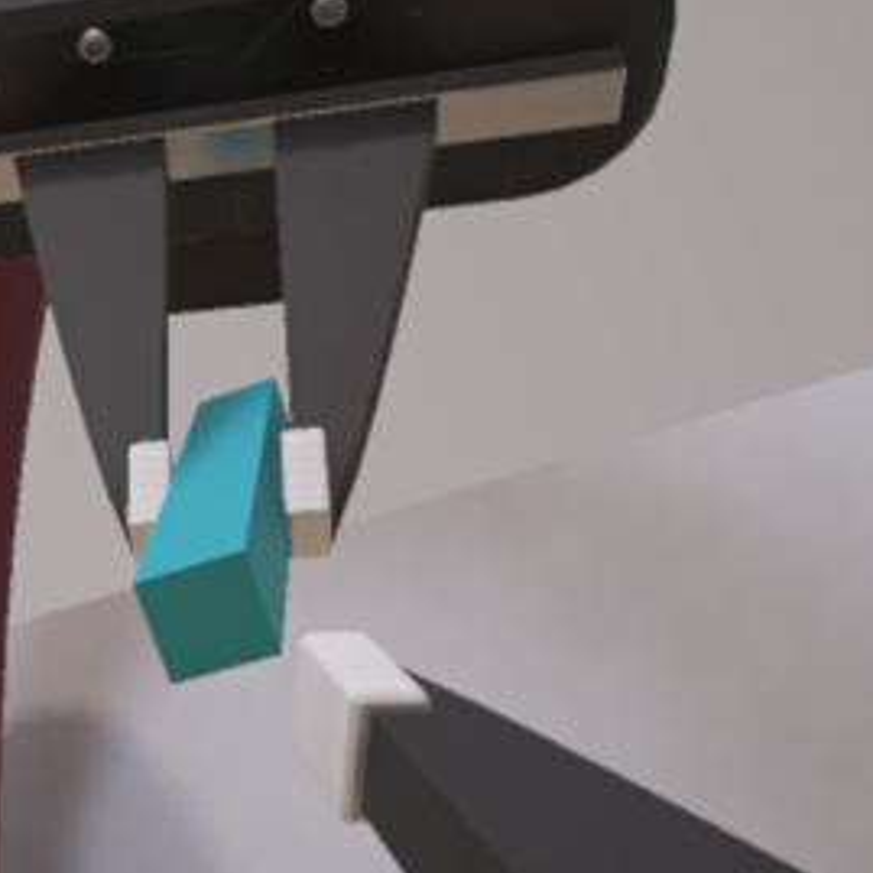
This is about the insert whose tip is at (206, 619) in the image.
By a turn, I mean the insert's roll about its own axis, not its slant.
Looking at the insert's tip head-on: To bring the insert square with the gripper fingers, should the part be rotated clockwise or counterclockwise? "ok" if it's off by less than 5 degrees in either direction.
clockwise
